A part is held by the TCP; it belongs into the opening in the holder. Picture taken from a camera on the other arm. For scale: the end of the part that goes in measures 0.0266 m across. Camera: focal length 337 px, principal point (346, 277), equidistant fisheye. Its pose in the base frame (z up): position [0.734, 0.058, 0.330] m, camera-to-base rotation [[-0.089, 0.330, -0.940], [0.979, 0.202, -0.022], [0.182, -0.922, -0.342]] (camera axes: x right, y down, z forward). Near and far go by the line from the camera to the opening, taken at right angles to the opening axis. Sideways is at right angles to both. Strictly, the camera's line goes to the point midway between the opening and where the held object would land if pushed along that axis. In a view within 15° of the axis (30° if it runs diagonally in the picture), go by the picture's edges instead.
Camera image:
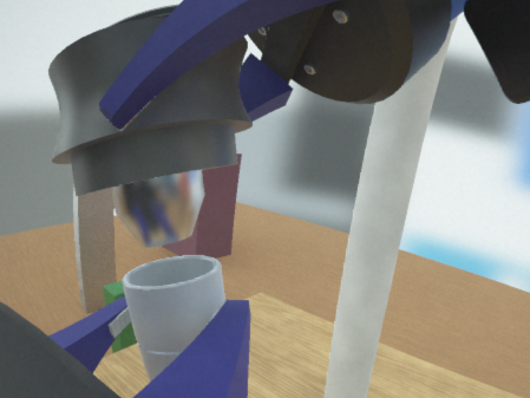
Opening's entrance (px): (170, 269)
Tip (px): (166, 239)
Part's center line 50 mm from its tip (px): (148, 69)
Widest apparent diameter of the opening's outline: 88 px
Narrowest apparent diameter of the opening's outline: 25 px
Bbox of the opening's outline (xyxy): [128, 256, 214, 285]
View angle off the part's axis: 80°
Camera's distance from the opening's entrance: 10.4 cm
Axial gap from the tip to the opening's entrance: 9 mm
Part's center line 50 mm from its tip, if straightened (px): (159, 67)
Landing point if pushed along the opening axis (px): (170, 269)
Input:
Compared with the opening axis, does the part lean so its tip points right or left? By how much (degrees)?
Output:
Right, 4°
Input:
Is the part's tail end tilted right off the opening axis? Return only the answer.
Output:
No
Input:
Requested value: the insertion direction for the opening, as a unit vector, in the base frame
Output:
[0.00, 0.18, -0.98]
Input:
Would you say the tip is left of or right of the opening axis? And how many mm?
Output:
0 mm
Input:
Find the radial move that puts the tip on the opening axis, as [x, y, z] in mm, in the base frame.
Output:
[0.0, 0.0, 0.0]
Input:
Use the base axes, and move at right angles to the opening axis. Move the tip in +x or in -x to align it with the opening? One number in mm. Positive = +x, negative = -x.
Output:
0
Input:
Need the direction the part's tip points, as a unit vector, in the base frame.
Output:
[-0.03, 0.24, -0.97]
